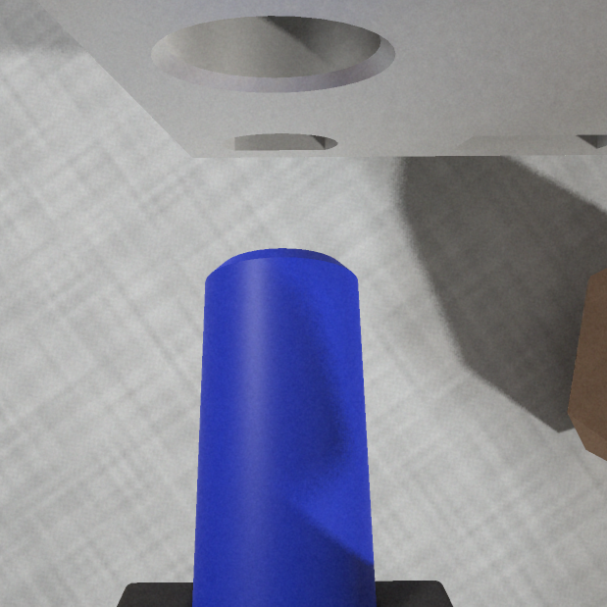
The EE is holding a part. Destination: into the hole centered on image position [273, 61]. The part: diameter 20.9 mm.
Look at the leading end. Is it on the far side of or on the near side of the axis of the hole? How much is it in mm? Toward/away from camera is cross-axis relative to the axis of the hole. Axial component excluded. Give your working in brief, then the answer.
Leading end at [281, 271], hole at [273, 61]
Gap along the axis ≈ 21.7 mm
Pushed straight in, it lands at [280, 114]
Its miss has a component of 51.3 px to the far side
Scale that way ≈ 2.17 px/mm
Offset = 51.3 / 2.17 = 23.6 mm
Answer: 23.6 mm to the far side
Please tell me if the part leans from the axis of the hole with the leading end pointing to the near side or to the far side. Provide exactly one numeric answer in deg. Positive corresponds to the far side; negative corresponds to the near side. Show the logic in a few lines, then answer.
If it were straight, the part would be seen about 92° from end-on
It's seen about 70° from end-on
Its back end leans 92 - 70 = 22° to the near side, so its leading end points to the far side
Answer: 22
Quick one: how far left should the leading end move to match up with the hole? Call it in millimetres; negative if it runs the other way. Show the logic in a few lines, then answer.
Leading end at [281, 271], hole at [273, 61]
Gap along the axis ≈ 21.7 mm
Pushed straight in, it lands at [280, 114]
Its miss has a component of 6.4 px right
Scale that way ≈ 8.38 px/mm
Offset = 6.4 / 8.38 = 0.8 mm
Answer: 0.8
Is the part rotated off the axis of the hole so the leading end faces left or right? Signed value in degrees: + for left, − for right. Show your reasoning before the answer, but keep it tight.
Leading end at [281, 271]
30 mm back along its center line: [283, 505]
If it were straight, that would be at [283, 487]
The difference has a component of 0.0 px right
At about 7.72 px/mm, that's 0.0 / 7.72 = 0.0 mm
Its back end leans asin(0.0 / 30) = 0° that way
Answer: 0
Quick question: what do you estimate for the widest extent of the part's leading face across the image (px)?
122
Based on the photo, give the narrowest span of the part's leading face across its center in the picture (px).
42
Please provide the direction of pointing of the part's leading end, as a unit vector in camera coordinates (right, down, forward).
[-0.01, -0.93, 0.37]
